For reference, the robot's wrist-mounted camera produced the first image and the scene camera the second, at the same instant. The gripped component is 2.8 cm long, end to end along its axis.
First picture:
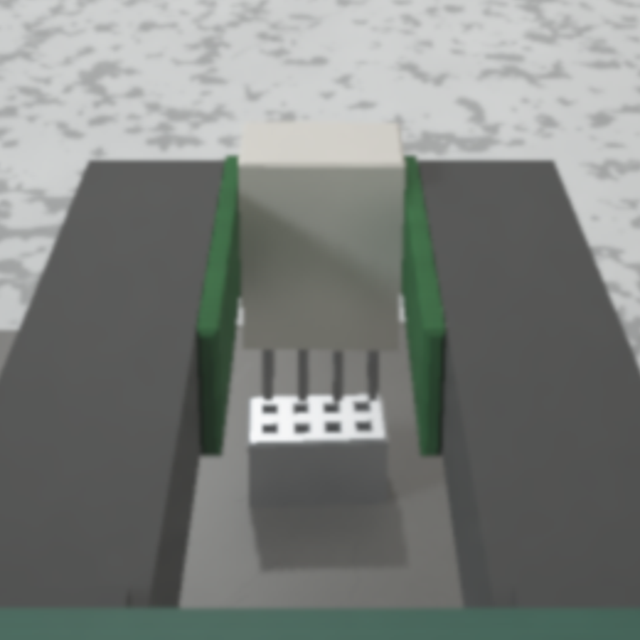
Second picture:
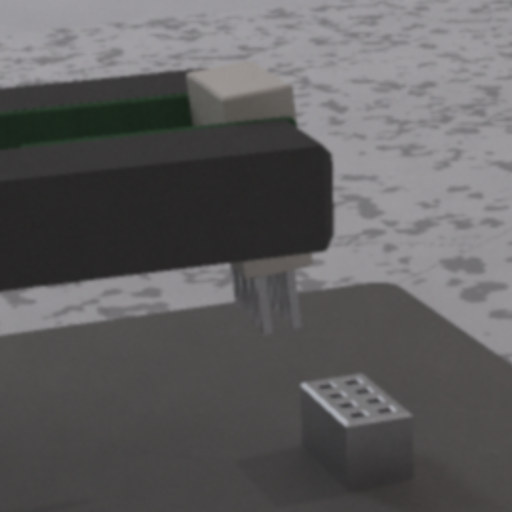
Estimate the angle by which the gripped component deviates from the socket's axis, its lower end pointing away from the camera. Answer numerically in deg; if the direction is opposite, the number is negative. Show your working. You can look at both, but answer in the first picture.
Lower end at (320, 385)
20 mm back along its center line: (321, 218)
If it were straight, that would be at (320, 209)
The difference has a component of 8.9 px toward the camera
At about 4.95 px/mm, that's 8.9 / 4.95 = 1.8 mm
Its back end leans asin(1.8 / 20) = 5° that way, so its lower end points away from the camera
Answer: +5
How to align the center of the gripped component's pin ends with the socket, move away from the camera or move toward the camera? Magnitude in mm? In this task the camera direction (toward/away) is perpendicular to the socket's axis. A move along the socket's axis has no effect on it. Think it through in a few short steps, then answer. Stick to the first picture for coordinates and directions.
The first picture: lower end at (320, 385), socket at (316, 417)
The second picture: lower end at (268, 316), socket at (355, 397)
Let g be the gap along the axis, d the offset away from the first picture's camera, and s the offset to the right in the first picture
s ≈ 0.4 mm
In the first picture it looks 3.1 mm out along the axis: 0.8 g + 0.6 d = 3.1
In the second picture it looks -10.0 mm across the axis (right is positive): 0.94 d + 0.33 s = -10.0
Solving: g = 12.0 mm, d = -10.8 mm
Answer: Away, 10.8 mm
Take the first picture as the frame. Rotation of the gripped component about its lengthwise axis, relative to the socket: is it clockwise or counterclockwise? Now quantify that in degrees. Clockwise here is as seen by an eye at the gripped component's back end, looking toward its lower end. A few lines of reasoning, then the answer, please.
Across its lower end, its midline runs from (263, 385) to (377, 385)
Matched to the socket, that would run from (263, 386) to (377, 384)
So it's rolled about 2° clockwise
Answer: Clockwise, 2 deg
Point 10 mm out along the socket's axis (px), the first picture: (316, 341)
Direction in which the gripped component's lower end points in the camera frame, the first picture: [0.00, 0.92, 0.39]
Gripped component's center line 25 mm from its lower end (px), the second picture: (241, 108)
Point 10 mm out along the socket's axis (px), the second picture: (353, 318)
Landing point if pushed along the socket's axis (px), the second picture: (271, 410)
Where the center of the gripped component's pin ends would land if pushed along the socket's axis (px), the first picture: (320, 482)
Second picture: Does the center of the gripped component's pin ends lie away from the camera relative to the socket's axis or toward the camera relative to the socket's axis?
Toward
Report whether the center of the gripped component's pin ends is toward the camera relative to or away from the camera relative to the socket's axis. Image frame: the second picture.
Toward
